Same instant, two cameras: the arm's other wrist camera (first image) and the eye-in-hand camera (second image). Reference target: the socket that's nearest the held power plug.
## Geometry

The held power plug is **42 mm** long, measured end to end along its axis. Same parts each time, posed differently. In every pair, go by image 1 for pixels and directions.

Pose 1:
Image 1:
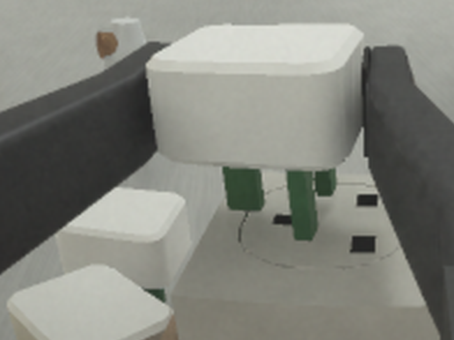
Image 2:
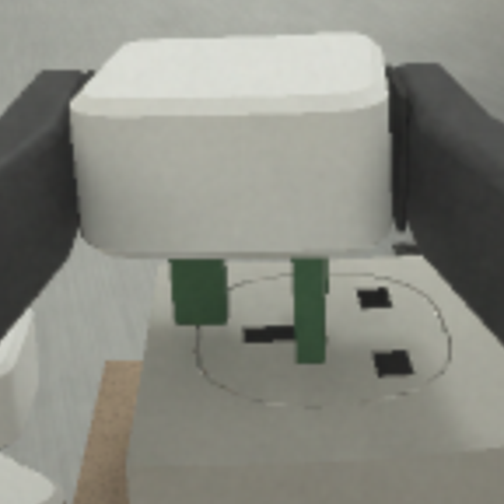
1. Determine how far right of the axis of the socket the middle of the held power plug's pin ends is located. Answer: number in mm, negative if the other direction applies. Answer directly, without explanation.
-10.8

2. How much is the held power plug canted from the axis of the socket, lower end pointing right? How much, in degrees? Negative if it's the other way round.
2.2
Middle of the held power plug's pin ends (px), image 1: [277, 210]
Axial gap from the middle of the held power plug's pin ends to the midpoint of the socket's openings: 3.2 mm

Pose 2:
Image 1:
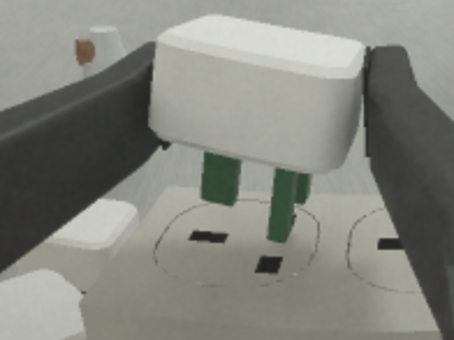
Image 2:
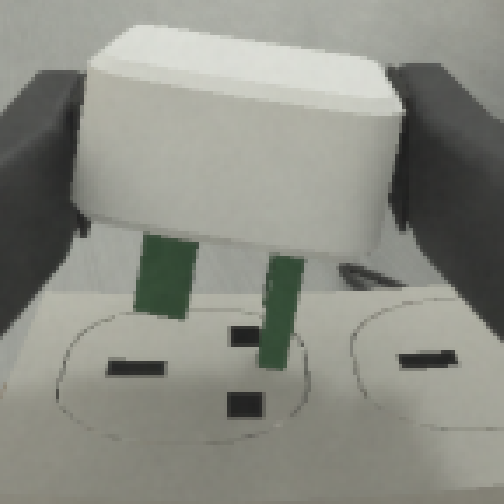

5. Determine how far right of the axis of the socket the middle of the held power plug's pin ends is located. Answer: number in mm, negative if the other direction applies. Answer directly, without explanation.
3.3

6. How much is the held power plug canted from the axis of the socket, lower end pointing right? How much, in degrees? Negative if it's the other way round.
-10.3

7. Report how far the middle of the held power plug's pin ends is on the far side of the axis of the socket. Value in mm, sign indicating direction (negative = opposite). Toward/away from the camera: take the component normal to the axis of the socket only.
-4.5
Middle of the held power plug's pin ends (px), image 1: [249, 208]
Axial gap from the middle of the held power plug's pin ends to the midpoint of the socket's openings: 10.8 mm

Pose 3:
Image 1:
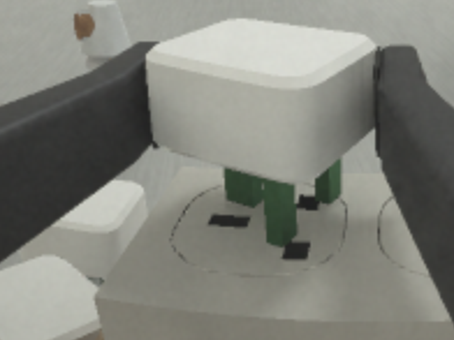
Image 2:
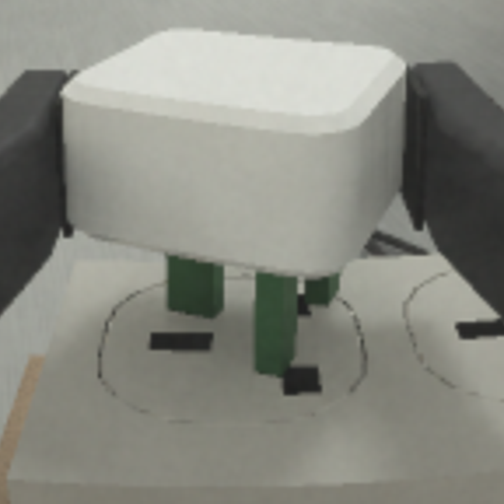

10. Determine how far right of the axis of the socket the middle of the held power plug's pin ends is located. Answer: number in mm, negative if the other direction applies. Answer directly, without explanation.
2.6

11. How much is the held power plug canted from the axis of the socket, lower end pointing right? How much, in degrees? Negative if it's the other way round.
-0.7

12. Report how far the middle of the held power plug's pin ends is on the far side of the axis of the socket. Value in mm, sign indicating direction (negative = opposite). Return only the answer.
5.7
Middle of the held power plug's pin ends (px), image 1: [271, 209]
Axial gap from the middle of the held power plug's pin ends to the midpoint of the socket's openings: 0.4 mm

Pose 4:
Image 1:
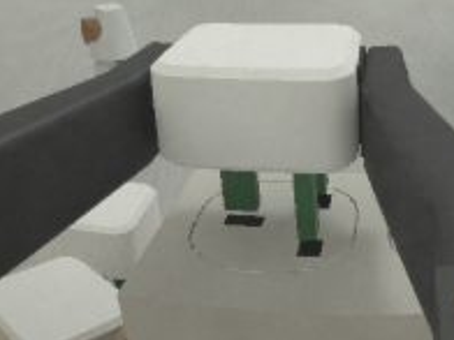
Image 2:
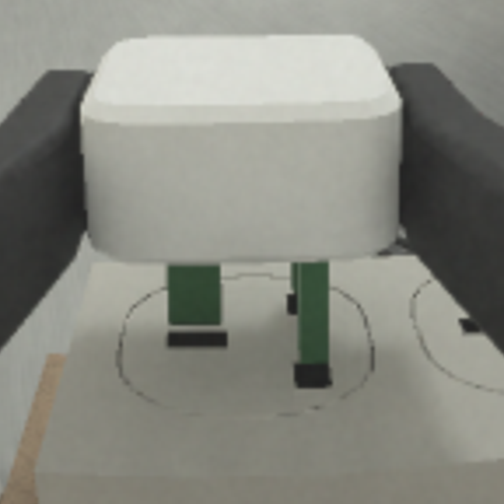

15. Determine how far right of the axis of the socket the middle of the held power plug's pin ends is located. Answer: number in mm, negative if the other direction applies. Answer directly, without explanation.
0.0

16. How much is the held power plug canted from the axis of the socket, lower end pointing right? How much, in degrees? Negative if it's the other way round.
0.0

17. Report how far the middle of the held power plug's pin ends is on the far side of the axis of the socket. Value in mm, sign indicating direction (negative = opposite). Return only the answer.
0.0
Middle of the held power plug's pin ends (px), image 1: [274, 209]
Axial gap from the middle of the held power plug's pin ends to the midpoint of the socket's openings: 3.5 mm
